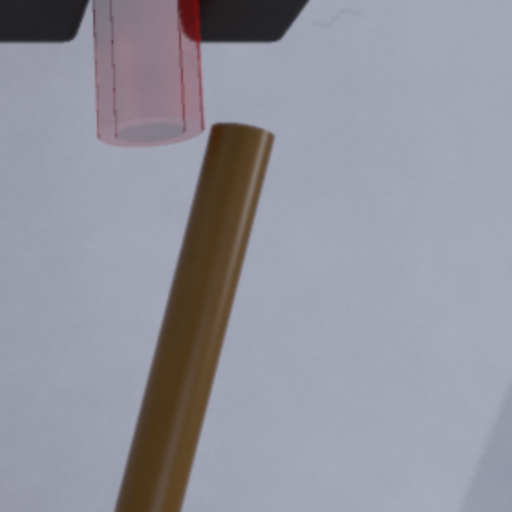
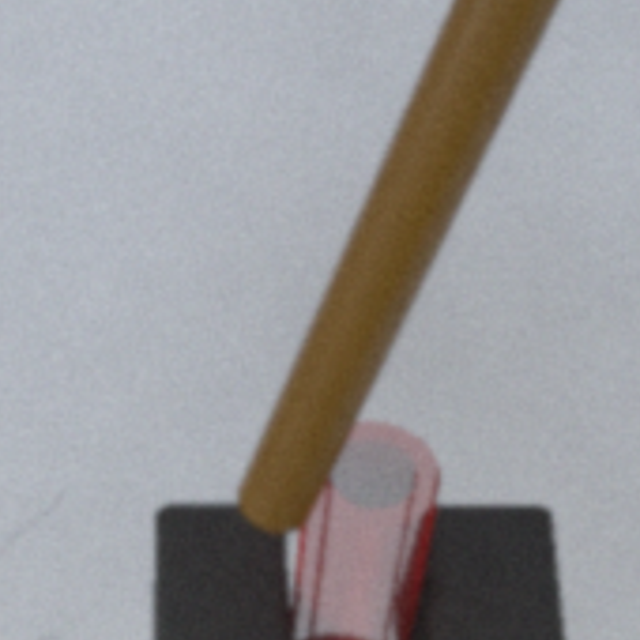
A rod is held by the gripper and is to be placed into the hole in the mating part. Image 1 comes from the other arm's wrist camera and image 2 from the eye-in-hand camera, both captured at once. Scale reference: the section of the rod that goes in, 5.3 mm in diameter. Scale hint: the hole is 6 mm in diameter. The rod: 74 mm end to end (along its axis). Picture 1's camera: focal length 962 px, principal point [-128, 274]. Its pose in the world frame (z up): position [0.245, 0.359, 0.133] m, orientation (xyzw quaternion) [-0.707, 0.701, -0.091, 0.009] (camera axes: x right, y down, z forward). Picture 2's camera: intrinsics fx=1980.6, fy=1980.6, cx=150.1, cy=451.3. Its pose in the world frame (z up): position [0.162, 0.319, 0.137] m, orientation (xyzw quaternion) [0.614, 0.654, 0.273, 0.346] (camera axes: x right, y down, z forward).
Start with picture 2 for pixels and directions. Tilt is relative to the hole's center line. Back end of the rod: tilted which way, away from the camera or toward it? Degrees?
Away from the camera, 8.9°

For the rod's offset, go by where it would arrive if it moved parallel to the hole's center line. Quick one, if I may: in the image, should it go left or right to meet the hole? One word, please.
right

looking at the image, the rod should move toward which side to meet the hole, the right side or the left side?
the right side

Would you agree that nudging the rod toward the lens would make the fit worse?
Yes

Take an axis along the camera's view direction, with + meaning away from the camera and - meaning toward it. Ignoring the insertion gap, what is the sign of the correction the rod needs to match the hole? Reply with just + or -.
+

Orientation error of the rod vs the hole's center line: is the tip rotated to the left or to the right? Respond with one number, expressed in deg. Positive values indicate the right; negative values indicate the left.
-13.5

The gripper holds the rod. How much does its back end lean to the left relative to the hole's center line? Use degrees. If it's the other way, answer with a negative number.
-13.5
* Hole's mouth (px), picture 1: [150, 133]
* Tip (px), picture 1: [242, 131]
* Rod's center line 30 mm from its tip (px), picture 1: [157, 472]
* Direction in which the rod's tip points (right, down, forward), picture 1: [0.25, -0.97, 0.03]
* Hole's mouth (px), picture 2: [373, 473]
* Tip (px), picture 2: [273, 503]
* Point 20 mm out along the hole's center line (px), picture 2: [404, 275]
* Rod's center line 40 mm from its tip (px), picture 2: [501, 10]
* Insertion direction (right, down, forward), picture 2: [-0.01, 0.61, 0.79]
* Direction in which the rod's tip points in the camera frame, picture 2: [-0.26, 0.67, 0.69]
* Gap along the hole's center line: 0.9 mm
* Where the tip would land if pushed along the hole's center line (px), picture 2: [273, 510]
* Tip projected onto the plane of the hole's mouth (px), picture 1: [242, 122]

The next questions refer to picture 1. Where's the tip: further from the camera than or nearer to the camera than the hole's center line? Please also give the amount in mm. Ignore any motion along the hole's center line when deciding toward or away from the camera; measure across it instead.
Nearer, 0.7 mm

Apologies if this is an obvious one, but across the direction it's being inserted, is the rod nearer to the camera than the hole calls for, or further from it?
nearer
